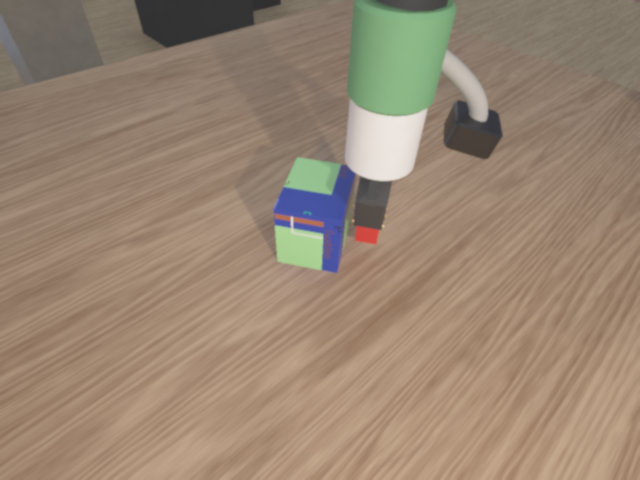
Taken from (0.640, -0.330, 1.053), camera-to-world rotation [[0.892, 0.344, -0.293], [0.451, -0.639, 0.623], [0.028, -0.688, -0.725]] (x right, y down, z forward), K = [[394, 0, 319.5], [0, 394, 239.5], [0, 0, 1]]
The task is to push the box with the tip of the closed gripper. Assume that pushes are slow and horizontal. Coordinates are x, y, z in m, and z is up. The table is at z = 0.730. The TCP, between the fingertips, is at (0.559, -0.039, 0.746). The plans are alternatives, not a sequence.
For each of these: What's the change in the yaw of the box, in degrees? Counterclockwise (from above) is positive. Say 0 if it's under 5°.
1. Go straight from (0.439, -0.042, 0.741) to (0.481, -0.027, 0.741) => -12
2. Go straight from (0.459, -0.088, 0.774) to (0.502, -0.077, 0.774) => 15
